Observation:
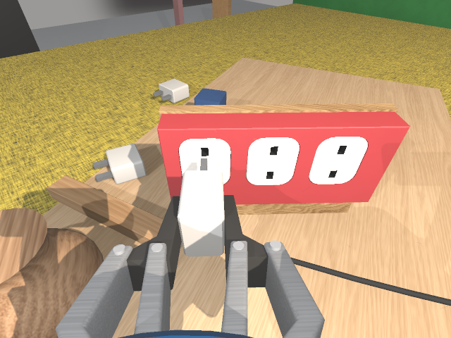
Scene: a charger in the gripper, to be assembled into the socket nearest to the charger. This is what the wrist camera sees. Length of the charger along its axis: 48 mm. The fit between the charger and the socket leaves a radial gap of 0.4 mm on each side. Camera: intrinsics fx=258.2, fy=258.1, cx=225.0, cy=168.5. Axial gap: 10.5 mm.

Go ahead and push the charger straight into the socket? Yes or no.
Yes. It's lined up and straight, so guide it straight in.
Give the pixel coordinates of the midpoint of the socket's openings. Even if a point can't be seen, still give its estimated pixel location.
(205, 164)
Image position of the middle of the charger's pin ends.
(205, 174)
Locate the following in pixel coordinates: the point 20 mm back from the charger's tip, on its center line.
(204, 197)
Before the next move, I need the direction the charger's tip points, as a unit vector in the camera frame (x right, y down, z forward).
[-0.03, -0.66, 0.75]
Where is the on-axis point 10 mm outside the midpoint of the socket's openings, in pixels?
(205, 174)
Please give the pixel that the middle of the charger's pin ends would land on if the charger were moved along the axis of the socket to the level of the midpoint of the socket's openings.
(205, 164)
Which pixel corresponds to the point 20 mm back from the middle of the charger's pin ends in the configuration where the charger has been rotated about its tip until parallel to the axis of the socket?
(204, 197)
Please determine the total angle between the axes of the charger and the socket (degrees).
0.3°
